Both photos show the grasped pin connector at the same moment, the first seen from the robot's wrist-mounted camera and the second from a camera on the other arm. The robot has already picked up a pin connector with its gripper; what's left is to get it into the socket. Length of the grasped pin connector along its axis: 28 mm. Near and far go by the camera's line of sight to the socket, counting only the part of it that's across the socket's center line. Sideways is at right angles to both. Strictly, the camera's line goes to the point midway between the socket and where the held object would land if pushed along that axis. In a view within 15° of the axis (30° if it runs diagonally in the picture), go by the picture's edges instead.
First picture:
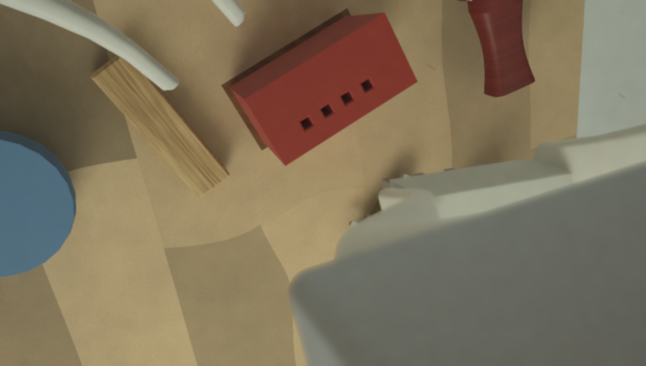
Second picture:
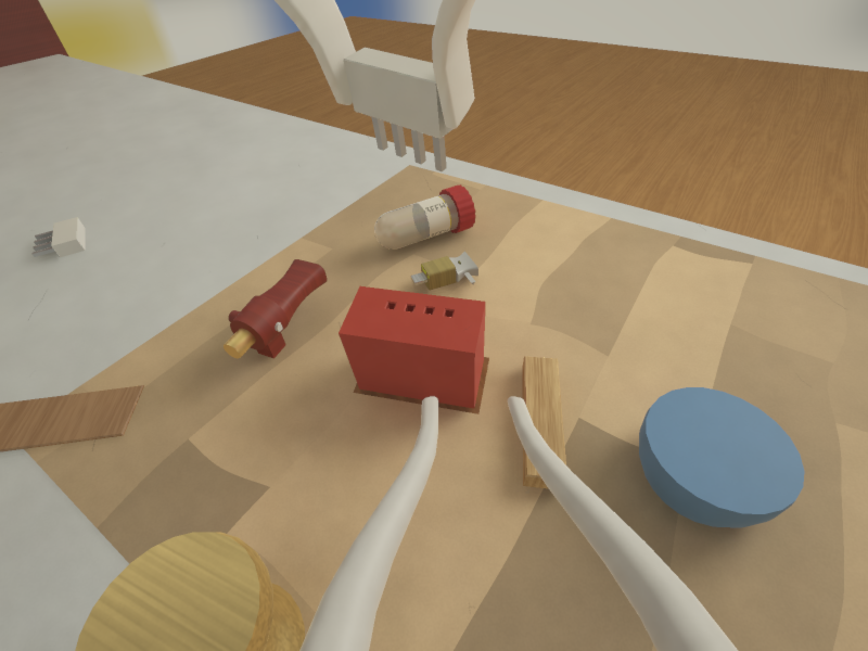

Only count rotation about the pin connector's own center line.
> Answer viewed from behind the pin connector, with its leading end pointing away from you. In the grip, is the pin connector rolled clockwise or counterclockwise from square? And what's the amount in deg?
Clockwise, 8 degrees
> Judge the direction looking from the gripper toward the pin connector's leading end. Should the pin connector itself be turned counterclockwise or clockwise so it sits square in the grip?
Counterclockwise
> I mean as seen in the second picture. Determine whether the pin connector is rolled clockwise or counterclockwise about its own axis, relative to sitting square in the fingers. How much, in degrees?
Clockwise, 8 degrees
